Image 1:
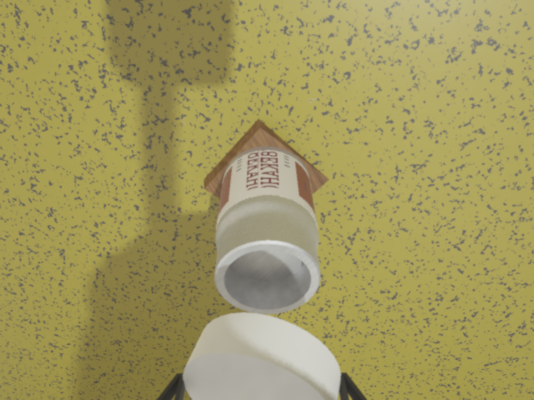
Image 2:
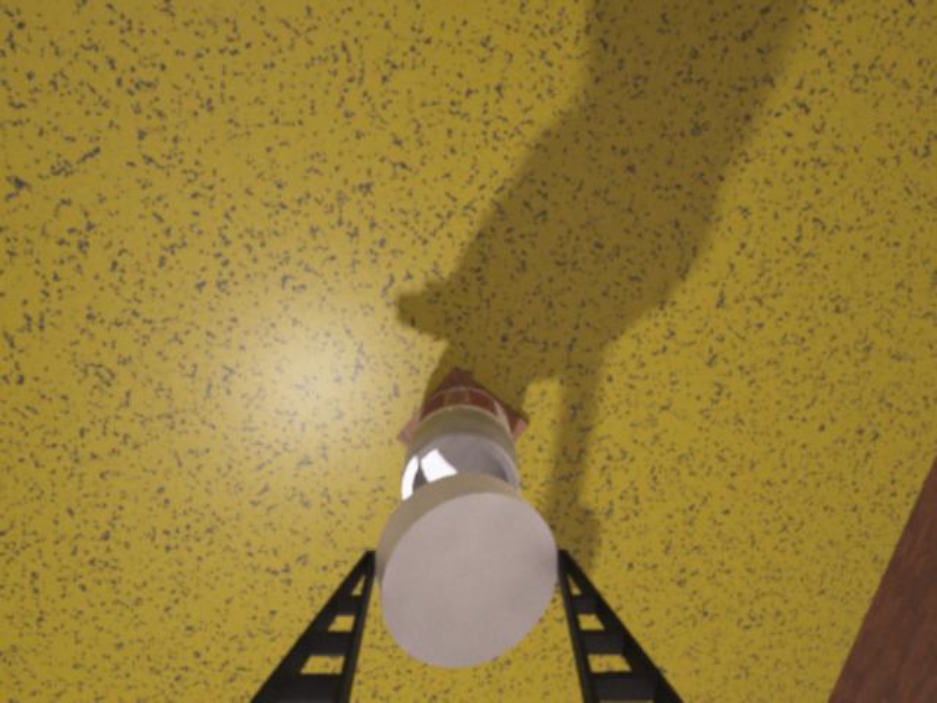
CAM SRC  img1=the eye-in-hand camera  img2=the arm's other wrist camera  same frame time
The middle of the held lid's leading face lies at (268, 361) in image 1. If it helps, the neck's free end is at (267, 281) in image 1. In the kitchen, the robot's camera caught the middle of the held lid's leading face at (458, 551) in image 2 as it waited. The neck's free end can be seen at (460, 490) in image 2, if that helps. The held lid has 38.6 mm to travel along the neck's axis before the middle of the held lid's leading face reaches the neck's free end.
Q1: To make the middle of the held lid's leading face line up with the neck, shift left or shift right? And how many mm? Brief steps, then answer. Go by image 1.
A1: Leading end at (268, 361), neck at (267, 281)
Gap along the axis ≈ 38.6 mm
Pushed straight on, it lands at (267, 278)
Its miss has a component of 0.2 px left
Scale that way ≈ 2.37 px/mm
Offset = 0.2 / 2.37 = 0.1 mm
Answer: right, 0.1 mm

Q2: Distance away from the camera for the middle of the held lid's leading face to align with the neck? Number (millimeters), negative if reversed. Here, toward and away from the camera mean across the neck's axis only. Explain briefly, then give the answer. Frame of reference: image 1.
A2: Image 1: leading end at (268, 361), neck at (267, 281)
Image 2: leading end at (458, 551), neck at (460, 490)
Let g be the gap along the axis, d the offset away from image 1's camera, and s the offset to the right in image 1
s ≈ -0.1 mm
In image 1 it looks 27.1 mm out along the axis: 0.74 g + 0.67 d = 27.1
In image 2 it looks 17.6 mm out along the axis: 0.41 g - 0.91 d + 0.04 s = 17.6
Solving: g = 38.5 mm, d = -2.0 mm
Answer: +2.0

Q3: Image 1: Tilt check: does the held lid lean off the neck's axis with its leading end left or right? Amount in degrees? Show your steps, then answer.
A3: Leading end at (268, 361)
10 mm back along its center line: (260, 387)
If it were straight, that would be at (268, 388)
The difference has a component of 8.7 px left
At about 3.05 px/mm, that's 8.7 / 3.05 = 2.9 mm
Its rear end leans asin(2.9 / 10) = 17° that way, so its leading end points right
Answer: right, 17°
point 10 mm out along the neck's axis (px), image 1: (267, 300)
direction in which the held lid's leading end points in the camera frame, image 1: [0.28, -0.57, 0.77]
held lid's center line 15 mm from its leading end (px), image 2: (473, 580)
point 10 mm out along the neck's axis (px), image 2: (459, 502)
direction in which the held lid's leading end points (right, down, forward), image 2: [-0.30, -0.13, 0.95]
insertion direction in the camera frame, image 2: [-0.01, -0.13, 0.99]
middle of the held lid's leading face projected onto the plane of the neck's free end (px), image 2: (460, 496)

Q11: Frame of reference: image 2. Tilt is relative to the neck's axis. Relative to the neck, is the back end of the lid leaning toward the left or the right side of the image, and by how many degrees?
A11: Toward the right side, 17 degrees

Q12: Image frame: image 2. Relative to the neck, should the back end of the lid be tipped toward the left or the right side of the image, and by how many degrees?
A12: Toward the left side, 17 degrees
